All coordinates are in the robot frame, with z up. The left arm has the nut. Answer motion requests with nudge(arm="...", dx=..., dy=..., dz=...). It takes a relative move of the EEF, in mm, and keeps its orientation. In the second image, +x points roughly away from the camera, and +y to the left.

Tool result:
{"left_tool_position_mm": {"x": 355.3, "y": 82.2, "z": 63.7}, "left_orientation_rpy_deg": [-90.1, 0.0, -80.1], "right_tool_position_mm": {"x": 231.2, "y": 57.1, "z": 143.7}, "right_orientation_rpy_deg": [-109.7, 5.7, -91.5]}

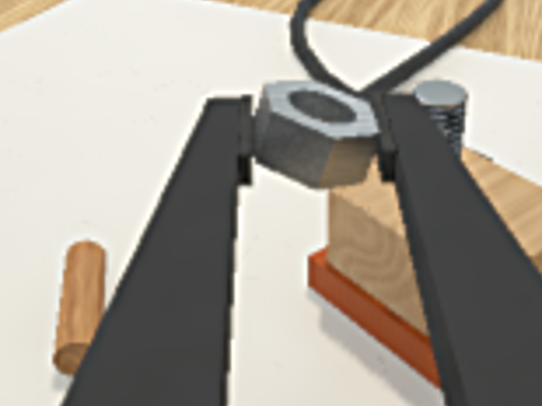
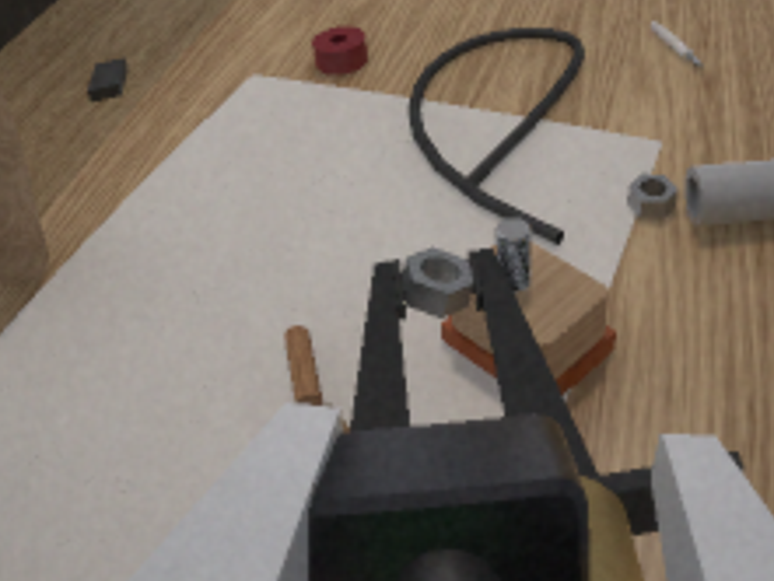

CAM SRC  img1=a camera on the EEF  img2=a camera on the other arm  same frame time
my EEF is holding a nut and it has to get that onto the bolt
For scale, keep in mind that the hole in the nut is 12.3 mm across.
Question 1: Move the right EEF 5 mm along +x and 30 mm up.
nudge(arm="right", dx=5.0, dy=0.0, dz=30.0)
